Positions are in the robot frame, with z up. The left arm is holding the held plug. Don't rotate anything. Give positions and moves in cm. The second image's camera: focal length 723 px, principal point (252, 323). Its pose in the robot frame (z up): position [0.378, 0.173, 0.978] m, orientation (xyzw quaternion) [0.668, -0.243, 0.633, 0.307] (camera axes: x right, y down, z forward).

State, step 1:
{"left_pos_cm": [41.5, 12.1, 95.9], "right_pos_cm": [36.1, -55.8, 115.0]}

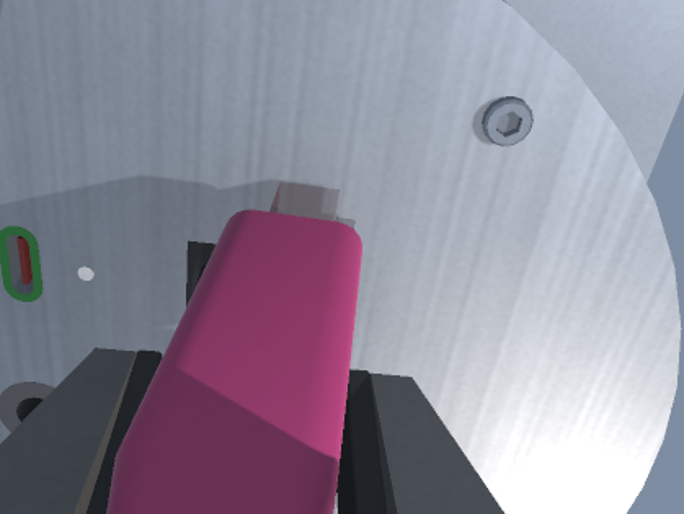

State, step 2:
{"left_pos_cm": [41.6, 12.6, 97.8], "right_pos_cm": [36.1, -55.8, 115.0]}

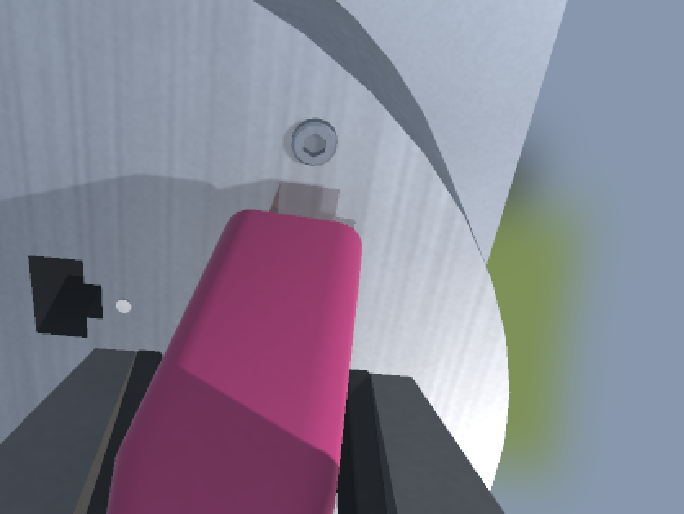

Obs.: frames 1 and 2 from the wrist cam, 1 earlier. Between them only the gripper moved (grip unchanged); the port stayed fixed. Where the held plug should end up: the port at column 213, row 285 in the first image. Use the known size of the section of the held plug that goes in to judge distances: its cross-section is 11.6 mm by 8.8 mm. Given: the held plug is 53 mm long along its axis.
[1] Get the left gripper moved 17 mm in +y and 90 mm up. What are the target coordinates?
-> [41.6, 14.3, 106.8]
